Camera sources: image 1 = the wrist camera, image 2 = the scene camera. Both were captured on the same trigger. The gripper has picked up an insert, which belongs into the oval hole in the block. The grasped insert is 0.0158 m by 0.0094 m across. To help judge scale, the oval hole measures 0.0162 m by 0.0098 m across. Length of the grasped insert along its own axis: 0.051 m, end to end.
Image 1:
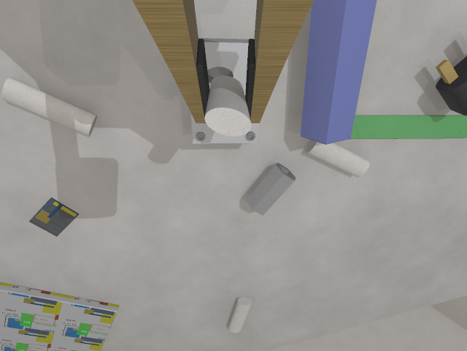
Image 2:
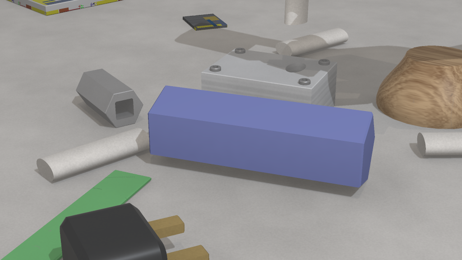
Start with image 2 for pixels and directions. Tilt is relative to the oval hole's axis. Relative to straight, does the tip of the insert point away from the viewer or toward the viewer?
toward
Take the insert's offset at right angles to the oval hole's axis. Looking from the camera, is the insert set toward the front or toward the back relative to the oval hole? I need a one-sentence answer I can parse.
It is set toward the front.
